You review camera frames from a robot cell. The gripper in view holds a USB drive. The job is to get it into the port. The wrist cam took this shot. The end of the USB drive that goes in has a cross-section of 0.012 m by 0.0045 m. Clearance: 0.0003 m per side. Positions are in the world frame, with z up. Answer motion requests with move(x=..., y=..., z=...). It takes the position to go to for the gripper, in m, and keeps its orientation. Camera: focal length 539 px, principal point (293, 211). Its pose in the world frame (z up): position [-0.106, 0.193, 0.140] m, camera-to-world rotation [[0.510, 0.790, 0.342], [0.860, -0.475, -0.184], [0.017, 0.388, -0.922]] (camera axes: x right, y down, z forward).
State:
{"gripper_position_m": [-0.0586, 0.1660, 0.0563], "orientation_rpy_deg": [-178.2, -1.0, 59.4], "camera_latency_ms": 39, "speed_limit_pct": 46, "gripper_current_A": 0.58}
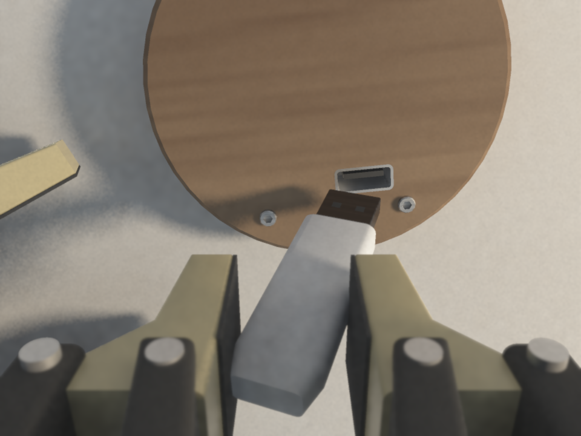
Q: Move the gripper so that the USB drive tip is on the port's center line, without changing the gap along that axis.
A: move(x=-0.0593, y=0.1699, z=0.0563)

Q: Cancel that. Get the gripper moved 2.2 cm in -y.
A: move(x=-0.0586, y=0.1440, z=0.0563)
